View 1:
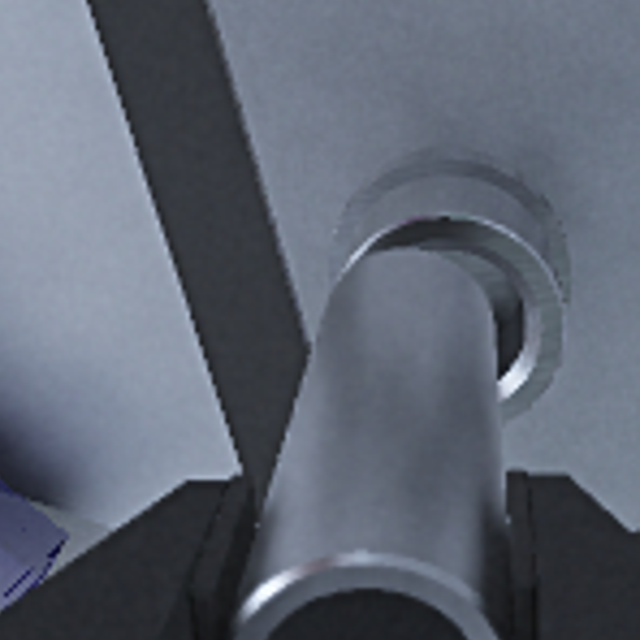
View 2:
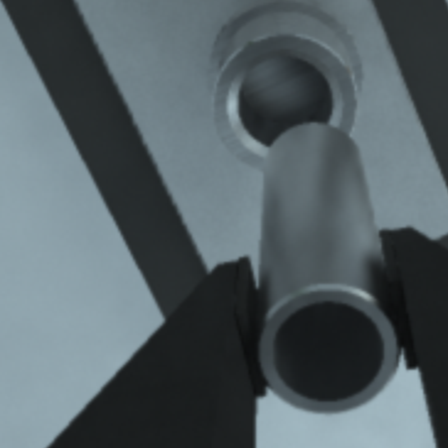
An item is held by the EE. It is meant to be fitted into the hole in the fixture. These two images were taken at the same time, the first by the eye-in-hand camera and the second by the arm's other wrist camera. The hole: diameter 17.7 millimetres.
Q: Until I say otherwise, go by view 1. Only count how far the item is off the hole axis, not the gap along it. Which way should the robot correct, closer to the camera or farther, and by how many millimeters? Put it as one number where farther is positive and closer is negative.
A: +6.0 mm

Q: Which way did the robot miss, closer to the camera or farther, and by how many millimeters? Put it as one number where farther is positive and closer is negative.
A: -6.0 mm

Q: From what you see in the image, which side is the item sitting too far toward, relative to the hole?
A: The left
